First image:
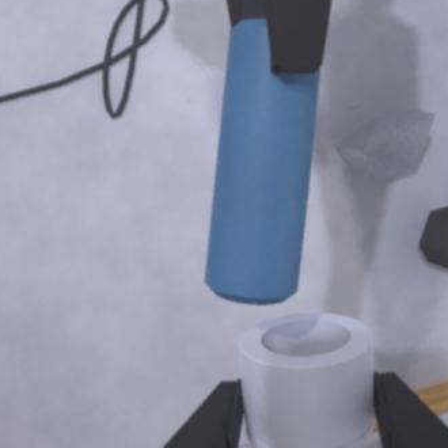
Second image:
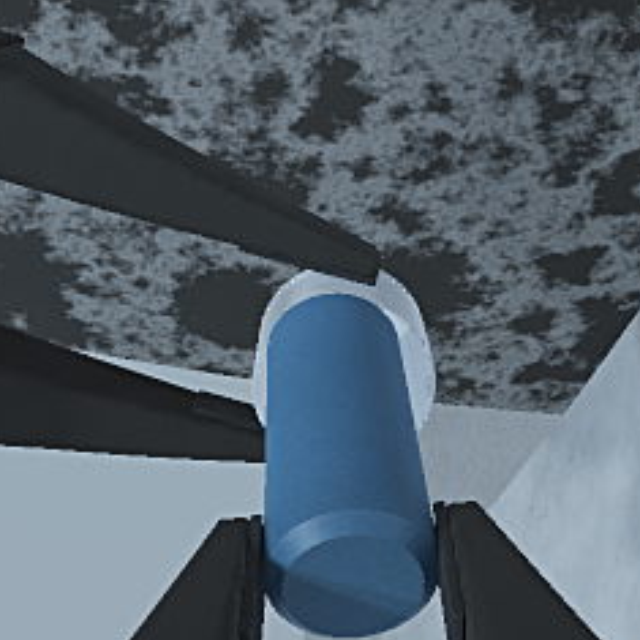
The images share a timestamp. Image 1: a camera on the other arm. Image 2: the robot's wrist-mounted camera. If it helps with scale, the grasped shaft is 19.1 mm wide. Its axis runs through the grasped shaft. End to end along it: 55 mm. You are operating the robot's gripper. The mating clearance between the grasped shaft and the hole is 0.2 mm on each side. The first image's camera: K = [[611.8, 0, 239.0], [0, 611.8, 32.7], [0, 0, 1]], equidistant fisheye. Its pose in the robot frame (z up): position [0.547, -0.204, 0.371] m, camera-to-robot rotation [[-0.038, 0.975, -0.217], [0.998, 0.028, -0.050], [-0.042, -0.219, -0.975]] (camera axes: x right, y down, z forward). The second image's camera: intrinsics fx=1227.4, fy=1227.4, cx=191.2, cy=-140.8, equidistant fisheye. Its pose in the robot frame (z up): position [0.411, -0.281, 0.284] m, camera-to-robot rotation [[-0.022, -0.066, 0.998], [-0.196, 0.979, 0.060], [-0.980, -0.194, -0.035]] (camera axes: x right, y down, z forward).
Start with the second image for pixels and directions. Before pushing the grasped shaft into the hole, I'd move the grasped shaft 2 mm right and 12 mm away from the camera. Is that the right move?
Not yet. Tilt the grasped shaft's rear end 10 degrees towards the camera, pivoting on its tip. Then make that move, and slide it straight in.
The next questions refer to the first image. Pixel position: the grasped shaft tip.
(250, 294)
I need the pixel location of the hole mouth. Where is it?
(305, 337)
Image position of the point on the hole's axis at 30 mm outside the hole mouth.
(299, 205)
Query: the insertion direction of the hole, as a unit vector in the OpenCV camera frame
[0.07, 0.99, -0.08]
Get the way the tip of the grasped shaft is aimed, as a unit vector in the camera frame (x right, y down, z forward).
[-0.10, 0.98, -0.14]
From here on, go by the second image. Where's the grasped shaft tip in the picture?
(332, 344)
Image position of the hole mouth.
(344, 387)
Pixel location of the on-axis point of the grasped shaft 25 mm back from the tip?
(340, 437)
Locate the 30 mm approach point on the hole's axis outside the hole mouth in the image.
(347, 465)
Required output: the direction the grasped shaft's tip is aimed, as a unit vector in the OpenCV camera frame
[0.06, -0.12, 0.99]
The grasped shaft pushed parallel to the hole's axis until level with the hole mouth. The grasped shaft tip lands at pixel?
(331, 317)
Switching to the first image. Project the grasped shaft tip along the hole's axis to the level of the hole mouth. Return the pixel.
(253, 349)
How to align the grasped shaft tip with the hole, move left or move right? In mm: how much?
11 mm right
